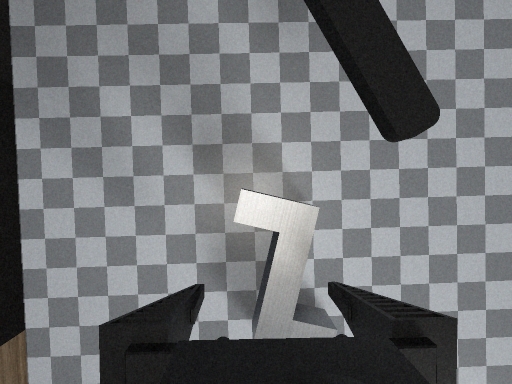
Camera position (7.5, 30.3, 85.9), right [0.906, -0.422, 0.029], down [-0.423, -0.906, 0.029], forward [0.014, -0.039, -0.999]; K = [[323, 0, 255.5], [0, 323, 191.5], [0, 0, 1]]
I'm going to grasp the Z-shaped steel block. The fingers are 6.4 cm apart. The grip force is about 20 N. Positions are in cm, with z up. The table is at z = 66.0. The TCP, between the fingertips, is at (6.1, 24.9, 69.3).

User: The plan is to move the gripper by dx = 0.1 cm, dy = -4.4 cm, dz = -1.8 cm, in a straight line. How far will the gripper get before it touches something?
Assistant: All the way

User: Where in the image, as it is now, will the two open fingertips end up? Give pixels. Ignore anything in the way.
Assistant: (242, 347) and (352, 345)

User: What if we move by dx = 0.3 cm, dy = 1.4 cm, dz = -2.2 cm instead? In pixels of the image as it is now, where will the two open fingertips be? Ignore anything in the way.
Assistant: (204, 254) and (314, 252)

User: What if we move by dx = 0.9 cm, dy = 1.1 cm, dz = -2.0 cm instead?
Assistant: (215, 255) and (325, 253)
